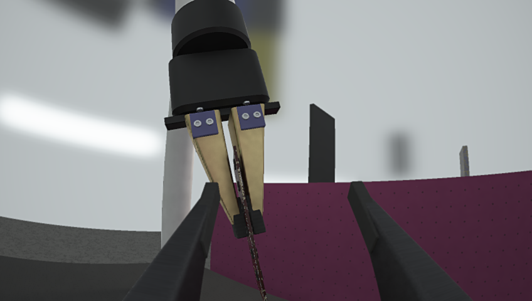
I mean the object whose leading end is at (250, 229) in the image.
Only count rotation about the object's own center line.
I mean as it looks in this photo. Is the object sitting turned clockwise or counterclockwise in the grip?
Clockwise
